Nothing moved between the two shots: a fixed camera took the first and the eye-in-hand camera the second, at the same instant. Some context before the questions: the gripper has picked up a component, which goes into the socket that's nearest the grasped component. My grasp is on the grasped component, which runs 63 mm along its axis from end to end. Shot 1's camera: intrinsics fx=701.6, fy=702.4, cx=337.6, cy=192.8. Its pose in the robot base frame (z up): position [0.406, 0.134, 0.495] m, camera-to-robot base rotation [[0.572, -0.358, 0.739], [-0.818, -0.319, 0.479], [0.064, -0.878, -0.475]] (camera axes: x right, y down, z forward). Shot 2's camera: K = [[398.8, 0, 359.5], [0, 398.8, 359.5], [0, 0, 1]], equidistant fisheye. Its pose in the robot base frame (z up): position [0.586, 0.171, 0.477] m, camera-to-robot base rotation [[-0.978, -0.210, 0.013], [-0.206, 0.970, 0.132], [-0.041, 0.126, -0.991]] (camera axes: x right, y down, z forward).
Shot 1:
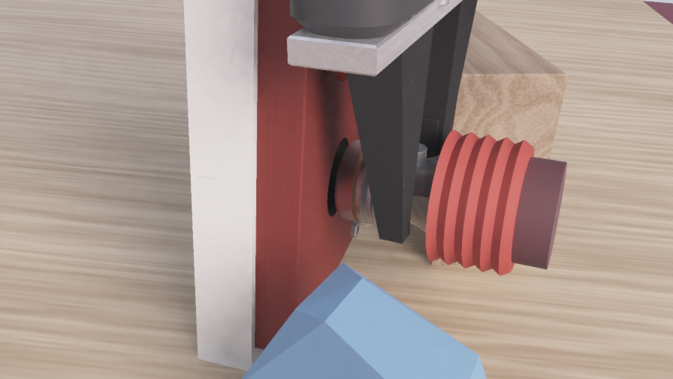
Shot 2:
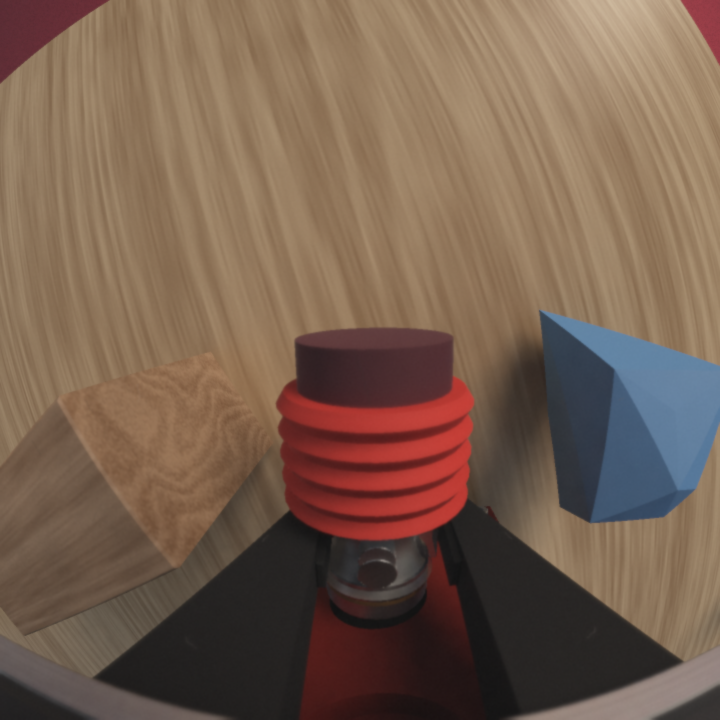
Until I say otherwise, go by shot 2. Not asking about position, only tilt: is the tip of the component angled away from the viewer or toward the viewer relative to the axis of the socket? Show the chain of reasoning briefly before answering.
Tip at (376, 586)
50 mm back along its center line: (375, 399)
If it were straight, that would be at (348, 397)
The difference has a component of 4.0 px toward the viewer
At about 1.06 px/mm, that's 4.0 / 1.06 = 3.8 mm
Its rear end leans asin(3.8 / 50) = 4° that way, so its tip points away from the viewer
Answer: Away

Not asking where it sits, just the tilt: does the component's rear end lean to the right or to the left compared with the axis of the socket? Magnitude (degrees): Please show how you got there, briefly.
Tip at (376, 586)
50 mm back along its center line: (375, 399)
If it were straight, that would be at (348, 397)
The difference has a component of 25.6 px to the right
At about 4.87 px/mm, that's 25.6 / 4.87 = 5.3 mm
Its rear end leans asin(5.3 / 50) = 6° that way, so its tip points to the left
Answer: Right, 6°
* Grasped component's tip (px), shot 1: (349, 178)
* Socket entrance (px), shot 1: (338, 177)
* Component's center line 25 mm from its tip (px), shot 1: (426, 192)
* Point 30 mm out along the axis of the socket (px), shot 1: (433, 194)
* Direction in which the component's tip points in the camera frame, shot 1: [-0.93, -0.17, 0.33]
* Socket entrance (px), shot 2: (378, 595)
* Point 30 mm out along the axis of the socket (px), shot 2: (362, 496)
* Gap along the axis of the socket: 3.3 mm
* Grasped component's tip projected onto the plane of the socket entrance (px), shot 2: (377, 595)
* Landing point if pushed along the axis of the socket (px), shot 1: (338, 177)
